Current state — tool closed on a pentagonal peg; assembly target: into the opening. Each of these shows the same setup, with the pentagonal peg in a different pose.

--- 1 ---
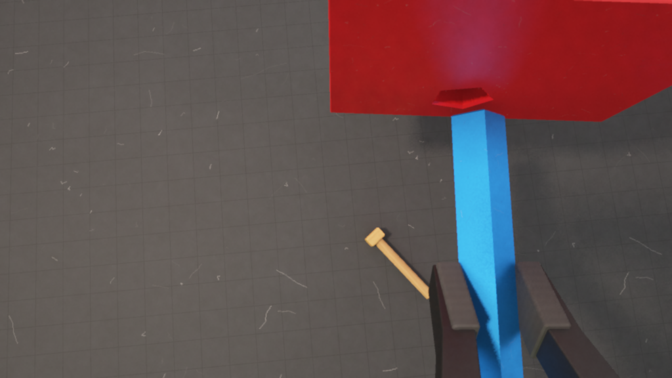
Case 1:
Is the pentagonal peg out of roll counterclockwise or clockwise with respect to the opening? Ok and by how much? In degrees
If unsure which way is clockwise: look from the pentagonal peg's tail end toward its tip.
counterclockwise, 18°
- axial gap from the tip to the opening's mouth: 5.7 mm

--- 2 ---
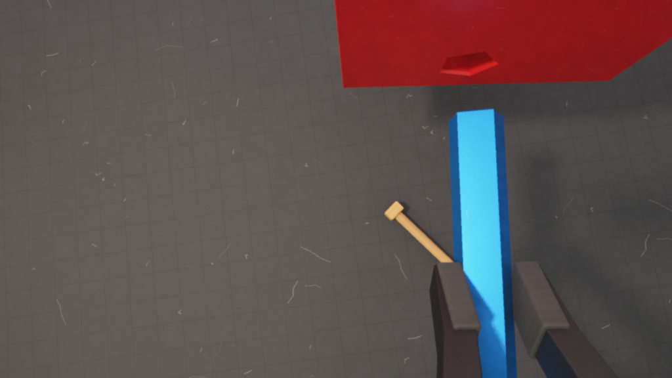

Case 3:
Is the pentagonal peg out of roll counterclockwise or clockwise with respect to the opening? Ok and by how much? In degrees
clockwise, 3°
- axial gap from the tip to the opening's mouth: 19.5 mm
